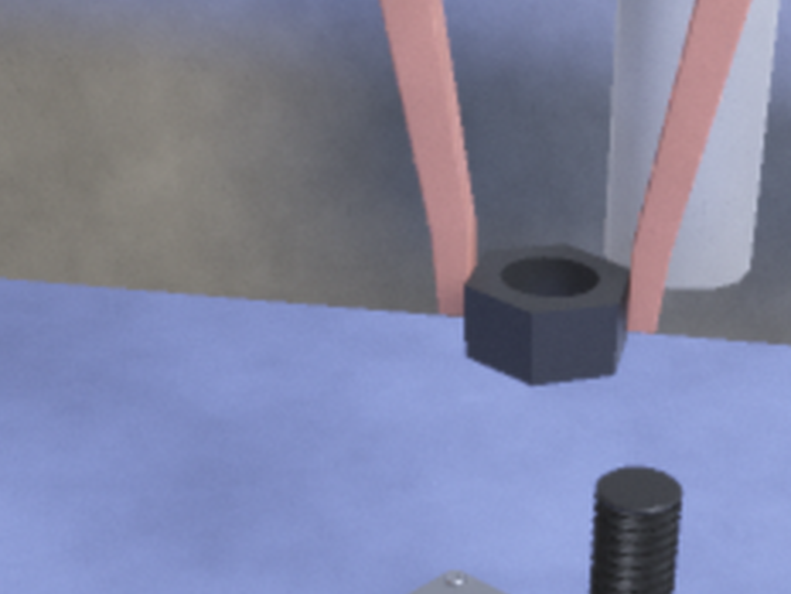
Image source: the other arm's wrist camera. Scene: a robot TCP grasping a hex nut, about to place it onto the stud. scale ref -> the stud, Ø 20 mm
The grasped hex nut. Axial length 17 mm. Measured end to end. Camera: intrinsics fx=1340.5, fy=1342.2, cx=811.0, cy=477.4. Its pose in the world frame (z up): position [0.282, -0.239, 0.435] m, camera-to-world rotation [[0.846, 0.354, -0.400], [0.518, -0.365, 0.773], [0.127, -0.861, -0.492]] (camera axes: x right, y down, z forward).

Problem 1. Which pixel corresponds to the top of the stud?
(639, 486)
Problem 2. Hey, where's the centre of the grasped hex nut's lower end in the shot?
(548, 348)
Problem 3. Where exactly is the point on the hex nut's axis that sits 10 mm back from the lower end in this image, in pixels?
(549, 306)
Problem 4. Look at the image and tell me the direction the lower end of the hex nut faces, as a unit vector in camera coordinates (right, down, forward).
[-0.12, 0.84, 0.52]
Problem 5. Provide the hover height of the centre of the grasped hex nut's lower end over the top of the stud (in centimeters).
2.41
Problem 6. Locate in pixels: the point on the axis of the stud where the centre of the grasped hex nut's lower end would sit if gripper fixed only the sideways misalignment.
(646, 388)
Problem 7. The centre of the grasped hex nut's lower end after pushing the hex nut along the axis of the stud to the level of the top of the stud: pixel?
(545, 444)
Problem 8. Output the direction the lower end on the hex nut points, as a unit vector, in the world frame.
[-0.02, 0.03, -1.00]
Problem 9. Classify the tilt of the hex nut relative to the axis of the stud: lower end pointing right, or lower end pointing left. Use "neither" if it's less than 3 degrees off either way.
neither
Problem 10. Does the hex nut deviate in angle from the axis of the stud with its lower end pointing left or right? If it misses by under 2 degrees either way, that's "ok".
ok
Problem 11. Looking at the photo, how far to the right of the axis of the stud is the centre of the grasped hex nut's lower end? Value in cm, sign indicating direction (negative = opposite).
-2.13
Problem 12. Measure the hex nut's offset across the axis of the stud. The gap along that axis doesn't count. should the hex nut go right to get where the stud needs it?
yes
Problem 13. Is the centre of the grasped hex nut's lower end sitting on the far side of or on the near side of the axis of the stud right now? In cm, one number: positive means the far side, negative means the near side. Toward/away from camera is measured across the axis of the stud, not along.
1.67
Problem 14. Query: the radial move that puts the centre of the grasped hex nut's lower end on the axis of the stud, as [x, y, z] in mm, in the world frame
[27.1, 0.0, 0.0]
